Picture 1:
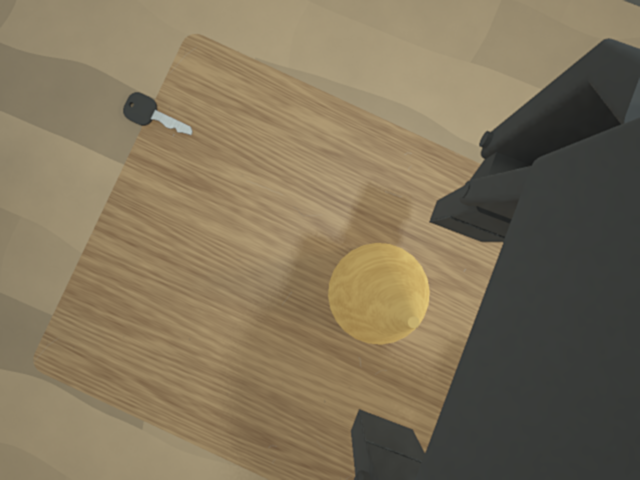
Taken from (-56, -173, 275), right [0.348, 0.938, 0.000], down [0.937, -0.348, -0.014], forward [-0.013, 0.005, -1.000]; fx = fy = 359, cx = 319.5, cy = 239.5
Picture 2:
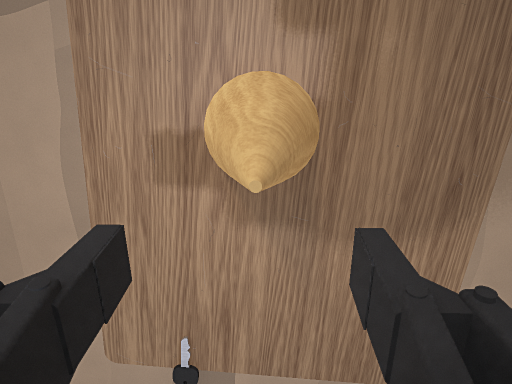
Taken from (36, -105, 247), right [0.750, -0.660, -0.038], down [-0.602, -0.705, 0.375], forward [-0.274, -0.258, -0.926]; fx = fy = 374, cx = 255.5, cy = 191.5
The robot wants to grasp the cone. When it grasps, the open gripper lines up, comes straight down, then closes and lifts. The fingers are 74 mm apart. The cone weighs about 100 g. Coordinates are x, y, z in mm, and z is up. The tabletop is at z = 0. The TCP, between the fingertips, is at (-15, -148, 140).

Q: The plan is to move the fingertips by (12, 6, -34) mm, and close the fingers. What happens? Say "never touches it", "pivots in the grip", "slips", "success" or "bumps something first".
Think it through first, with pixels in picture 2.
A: Open fingertips: (165, 182) and (349, 184)
Their height above the table: 106 mm
Way in: clear.
Between the pads: nothing. They close 4 mm short of it.
Answer: never touches it
